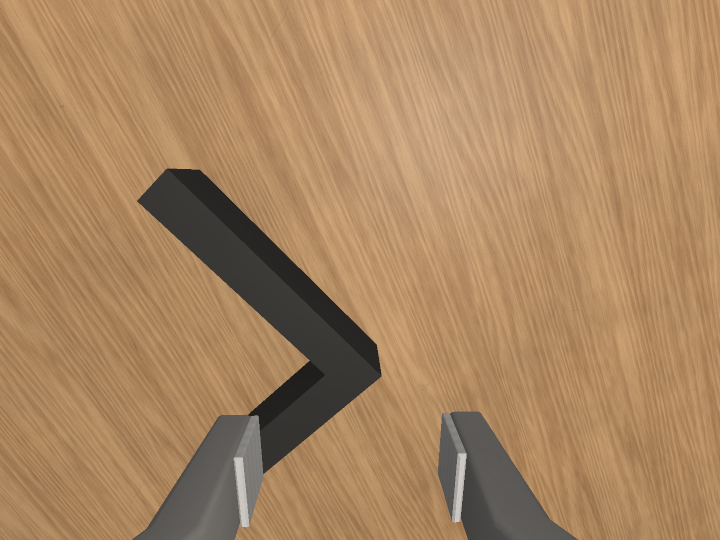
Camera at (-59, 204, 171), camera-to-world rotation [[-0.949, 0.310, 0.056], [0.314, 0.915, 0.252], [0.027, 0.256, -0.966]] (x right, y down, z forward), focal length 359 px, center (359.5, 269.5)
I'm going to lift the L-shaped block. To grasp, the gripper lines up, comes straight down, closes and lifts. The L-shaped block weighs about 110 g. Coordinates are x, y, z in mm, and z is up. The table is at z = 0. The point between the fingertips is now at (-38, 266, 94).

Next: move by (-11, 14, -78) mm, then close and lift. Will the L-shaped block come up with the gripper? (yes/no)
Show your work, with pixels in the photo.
Open fingertips: (335, 341) and (430, 340)
Their height above the table: 16 mm
Way in: a finger hits the L-shaped block at (333, 367).
Answer: no

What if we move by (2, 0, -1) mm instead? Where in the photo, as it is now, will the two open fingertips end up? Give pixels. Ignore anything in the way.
(255, 444) and (430, 441)

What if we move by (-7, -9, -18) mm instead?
(287, 370) and (439, 368)
